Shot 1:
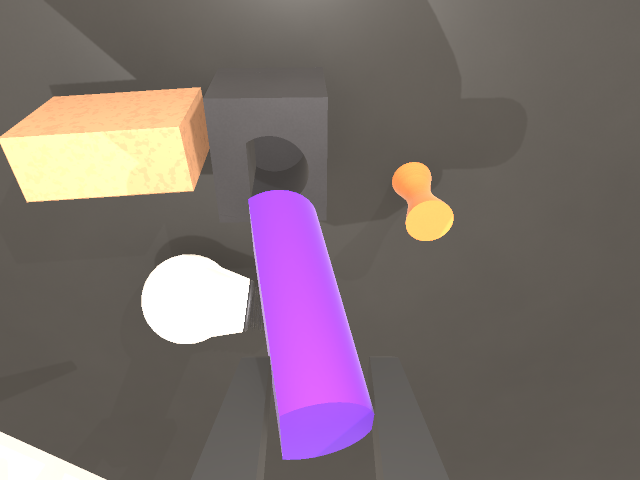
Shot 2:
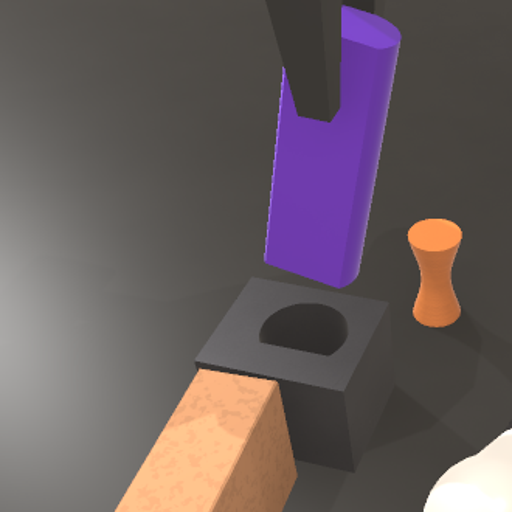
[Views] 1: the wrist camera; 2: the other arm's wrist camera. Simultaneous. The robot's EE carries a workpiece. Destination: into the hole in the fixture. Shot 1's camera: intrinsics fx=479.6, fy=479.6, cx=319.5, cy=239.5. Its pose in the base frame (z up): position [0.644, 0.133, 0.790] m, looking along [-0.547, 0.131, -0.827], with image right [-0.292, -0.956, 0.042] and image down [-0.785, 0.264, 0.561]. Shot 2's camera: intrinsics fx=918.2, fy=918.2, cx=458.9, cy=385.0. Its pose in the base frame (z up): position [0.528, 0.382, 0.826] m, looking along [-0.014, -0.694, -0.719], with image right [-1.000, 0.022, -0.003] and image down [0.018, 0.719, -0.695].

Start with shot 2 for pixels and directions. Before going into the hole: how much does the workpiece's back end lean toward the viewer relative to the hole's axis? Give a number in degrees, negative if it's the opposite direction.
-3
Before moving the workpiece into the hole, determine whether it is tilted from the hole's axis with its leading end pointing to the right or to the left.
left
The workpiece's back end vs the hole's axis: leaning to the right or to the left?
right
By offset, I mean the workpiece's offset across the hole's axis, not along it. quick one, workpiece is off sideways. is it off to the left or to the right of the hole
to the right
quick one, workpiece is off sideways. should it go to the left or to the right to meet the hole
to the left
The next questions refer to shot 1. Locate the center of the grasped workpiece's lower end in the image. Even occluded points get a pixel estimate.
(275, 223)
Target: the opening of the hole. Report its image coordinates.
(270, 172)
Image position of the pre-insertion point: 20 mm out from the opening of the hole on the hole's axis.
(267, 198)
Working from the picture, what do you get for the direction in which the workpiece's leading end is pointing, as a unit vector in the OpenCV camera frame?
[-0.19, -0.69, 0.69]
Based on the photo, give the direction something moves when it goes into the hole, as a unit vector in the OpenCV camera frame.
[-0.04, -0.56, 0.83]
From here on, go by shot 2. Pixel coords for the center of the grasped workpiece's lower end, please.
(312, 262)
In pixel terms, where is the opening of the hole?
(303, 332)
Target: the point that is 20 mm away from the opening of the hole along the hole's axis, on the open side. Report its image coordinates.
(295, 283)
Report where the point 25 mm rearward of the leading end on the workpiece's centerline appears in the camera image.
(322, 188)
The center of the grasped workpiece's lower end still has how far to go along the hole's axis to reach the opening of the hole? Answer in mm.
27.0 mm
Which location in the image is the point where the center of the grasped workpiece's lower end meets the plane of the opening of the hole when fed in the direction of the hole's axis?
(322, 330)
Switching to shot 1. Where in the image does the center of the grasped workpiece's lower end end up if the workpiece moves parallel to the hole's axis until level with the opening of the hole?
(277, 185)
